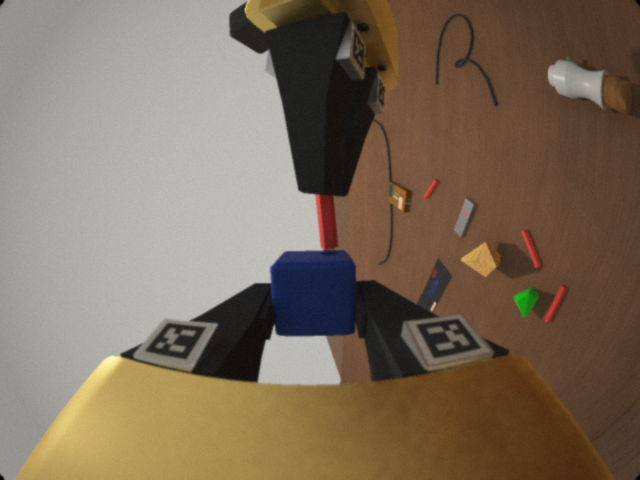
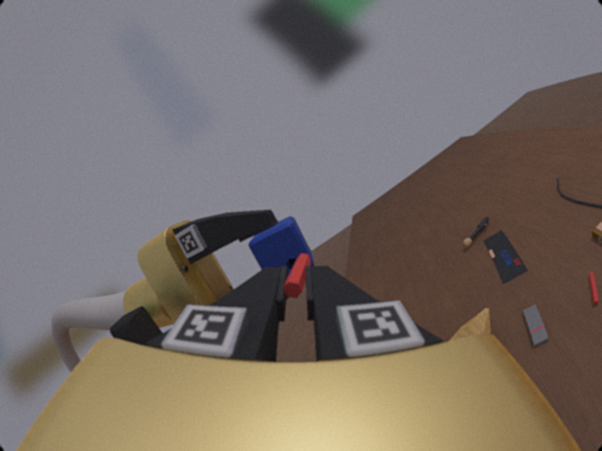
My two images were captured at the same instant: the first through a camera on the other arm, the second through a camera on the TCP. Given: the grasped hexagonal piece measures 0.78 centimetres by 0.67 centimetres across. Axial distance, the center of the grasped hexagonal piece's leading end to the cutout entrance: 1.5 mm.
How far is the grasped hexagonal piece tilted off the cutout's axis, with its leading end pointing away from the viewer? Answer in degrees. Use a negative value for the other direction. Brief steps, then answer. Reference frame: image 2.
If it were straight, the grasped hexagonal piece would be seen about 18° from end-on
It's seen about 18° from end-on
Its tail end leans 18 - 18 = 0°
=> 0
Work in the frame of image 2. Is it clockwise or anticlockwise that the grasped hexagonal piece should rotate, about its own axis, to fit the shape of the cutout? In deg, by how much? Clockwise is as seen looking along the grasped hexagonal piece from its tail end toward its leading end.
Anticlockwise, 3°
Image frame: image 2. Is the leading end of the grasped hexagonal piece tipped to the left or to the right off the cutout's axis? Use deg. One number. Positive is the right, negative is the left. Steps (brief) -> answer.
Leading end at [304, 259]
30 mm back along its center line: [296, 279]
If it were straight, that would be at [306, 280]
The difference has a component of 9.5 px to the left
At about 2.34 px/mm, that's 9.5 / 2.34 = 4.1 mm
Its tail end leans asin(4.1 / 30) = 8° that way, so its leading end points to the right
=> 8
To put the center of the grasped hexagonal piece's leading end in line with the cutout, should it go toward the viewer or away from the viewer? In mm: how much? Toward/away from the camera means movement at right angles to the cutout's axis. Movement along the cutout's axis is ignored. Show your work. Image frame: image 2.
Image 2: leading end at [304, 259], cutout at [292, 264]
Image 1: leading end at [329, 247], cutout at [330, 253]
Let g be the gap along the axis, d the offset away from image 2's camera, and s the offset to the right in image 2
s ≈ 6.2 mm
In image 2 it looks -3.0 mm out along the axis: 0.32 g + 0.94 d - 0.07 s = -3.0
In image 1 it looks 2.7 mm out along the axis: 0.99 g - 0.07 d + 0.16 s = 2.7
Solving: g = 1.5 mm, d = -3.2 mm
=> Away, 3.2 mm
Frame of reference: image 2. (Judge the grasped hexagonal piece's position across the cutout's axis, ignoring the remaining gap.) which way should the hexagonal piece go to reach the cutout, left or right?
left
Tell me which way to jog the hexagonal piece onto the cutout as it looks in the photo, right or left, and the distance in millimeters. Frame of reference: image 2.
Left, 6.2 millimeters
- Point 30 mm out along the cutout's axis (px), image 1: [328, 180]
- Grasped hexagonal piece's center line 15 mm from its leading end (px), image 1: [326, 213]
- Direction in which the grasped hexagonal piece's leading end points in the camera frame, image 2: [0.12, -0.14, 0.98]
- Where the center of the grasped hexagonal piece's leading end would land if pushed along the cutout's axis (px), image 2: [304, 258]
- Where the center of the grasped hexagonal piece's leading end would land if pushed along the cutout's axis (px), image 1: [329, 250]
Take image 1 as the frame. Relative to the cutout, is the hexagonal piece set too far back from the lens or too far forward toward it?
Too far back from the lens, 7.0 mm.
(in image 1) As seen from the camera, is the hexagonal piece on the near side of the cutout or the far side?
far
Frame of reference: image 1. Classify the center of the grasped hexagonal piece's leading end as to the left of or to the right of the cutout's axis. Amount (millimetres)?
Left, 0.4 mm
